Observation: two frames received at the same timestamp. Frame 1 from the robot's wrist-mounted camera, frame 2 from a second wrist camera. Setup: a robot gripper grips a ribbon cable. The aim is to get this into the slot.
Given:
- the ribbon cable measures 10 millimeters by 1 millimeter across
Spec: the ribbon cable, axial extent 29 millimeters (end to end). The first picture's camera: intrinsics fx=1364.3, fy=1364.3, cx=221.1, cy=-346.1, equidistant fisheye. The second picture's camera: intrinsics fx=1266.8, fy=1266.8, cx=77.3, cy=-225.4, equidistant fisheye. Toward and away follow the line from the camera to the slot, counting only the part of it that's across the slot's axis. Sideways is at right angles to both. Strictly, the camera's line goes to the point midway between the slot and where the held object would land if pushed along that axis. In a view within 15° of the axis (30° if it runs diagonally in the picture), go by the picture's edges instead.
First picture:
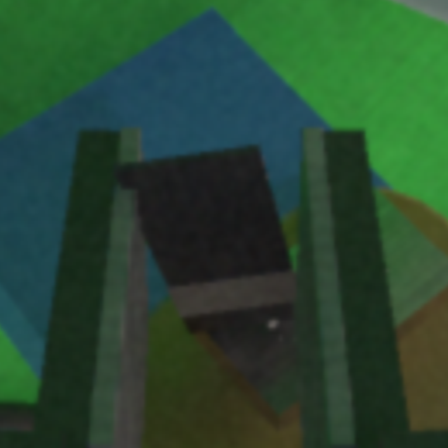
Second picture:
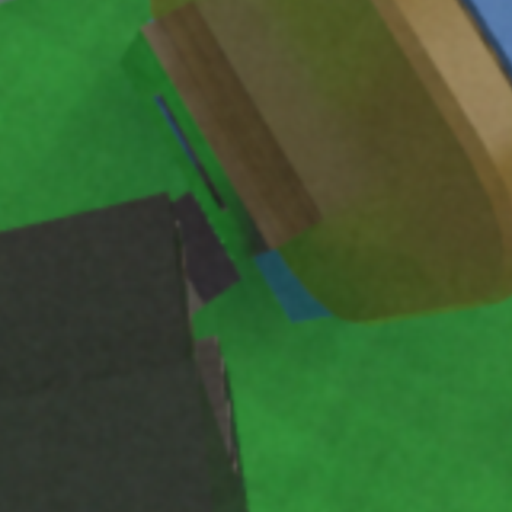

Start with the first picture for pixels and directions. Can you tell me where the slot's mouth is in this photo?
(329,297)

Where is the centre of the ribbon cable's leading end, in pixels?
(247,321)

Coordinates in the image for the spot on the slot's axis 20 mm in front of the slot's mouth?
(340,193)

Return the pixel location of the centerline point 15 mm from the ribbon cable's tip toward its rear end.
(219,247)

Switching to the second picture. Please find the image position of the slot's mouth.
(190,151)

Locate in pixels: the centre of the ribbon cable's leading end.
(216,235)

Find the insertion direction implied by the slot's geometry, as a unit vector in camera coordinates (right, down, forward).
[0.87, -0.39, 0.32]

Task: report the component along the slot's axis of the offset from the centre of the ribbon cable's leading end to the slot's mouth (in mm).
1.1 mm

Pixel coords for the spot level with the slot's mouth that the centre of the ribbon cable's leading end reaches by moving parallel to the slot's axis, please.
(227,228)

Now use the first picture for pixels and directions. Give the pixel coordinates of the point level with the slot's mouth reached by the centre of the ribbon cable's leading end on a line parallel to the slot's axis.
(247,325)

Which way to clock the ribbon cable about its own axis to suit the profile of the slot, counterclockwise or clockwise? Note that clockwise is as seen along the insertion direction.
counterclockwise

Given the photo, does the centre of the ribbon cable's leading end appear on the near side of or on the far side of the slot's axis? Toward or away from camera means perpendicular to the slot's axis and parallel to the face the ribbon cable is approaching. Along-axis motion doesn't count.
near side

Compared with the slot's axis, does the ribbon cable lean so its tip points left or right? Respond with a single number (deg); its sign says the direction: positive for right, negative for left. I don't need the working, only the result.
7

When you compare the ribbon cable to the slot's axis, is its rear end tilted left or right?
left
